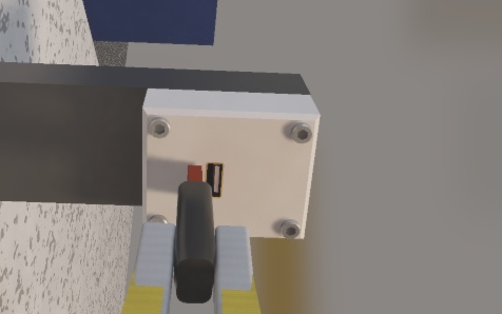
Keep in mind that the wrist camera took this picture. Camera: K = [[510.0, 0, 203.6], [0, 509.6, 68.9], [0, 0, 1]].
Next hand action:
Swing the gripped flash drive's rear end 2° away from the camera, pivoting on its tip. Shift the gripped flash drive 6.3 mm right. Then guide it straight in.
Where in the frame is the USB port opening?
(214, 180)
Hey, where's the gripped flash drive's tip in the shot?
(194, 181)
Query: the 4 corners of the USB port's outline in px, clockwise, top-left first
(207, 163), (222, 163), (220, 197), (205, 196)
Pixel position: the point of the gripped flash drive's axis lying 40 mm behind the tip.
(194, 264)
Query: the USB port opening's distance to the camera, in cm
16.8 cm
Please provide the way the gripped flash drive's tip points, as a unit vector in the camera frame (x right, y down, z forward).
[-0.02, -0.30, 0.95]
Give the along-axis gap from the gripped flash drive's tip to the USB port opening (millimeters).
1.4 mm
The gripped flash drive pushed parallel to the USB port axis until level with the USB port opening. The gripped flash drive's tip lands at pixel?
(194, 179)
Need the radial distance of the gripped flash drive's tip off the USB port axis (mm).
6.3 mm
